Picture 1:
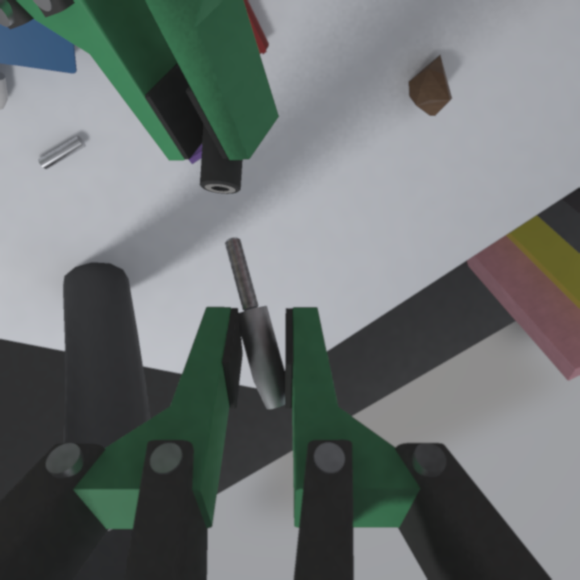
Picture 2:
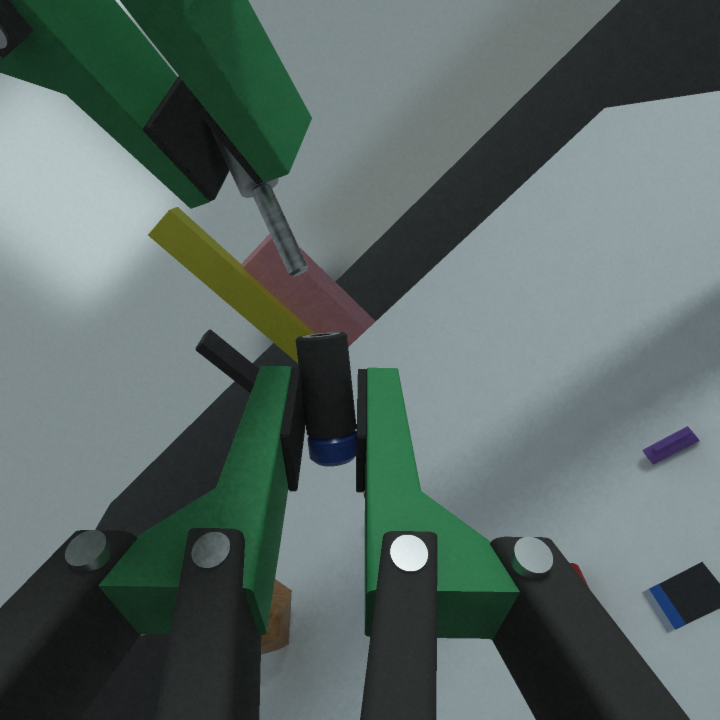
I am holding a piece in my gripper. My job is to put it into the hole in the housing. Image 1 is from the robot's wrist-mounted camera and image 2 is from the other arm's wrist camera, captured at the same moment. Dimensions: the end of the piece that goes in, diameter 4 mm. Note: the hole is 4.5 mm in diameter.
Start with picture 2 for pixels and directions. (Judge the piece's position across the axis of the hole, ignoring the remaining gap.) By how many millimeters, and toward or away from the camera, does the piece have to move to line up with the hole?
2.4 mm toward the camera.
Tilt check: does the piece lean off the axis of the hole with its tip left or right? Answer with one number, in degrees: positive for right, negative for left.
18
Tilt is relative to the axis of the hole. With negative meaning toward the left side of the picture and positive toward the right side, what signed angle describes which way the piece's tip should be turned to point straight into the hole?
-18°
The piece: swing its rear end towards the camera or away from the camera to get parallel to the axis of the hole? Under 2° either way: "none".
towards
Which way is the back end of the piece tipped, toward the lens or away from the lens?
Away from the lens
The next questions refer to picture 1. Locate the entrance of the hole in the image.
(220, 188)
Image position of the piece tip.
(232, 239)
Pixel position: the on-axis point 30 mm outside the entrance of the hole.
(212, 311)
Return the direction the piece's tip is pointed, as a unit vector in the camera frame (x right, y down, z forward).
[-0.27, -0.96, 0.09]
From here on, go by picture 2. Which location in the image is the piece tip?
(299, 273)
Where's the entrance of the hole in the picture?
(321, 335)
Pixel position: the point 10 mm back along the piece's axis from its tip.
(277, 225)
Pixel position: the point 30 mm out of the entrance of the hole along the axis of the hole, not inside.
(302, 171)
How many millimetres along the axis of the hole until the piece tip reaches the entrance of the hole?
12.1 mm
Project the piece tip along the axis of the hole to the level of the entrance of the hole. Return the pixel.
(307, 335)
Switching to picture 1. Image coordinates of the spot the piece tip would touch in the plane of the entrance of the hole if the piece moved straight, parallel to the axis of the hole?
(235, 190)
